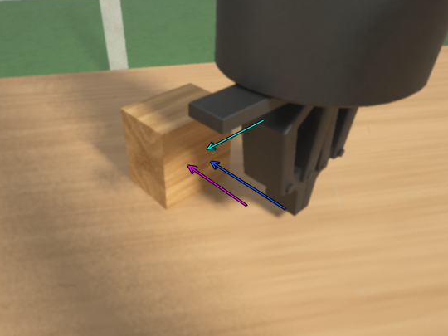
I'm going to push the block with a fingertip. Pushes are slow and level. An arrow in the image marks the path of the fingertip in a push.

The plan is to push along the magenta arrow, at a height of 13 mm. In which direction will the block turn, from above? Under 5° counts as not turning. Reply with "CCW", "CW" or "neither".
neither
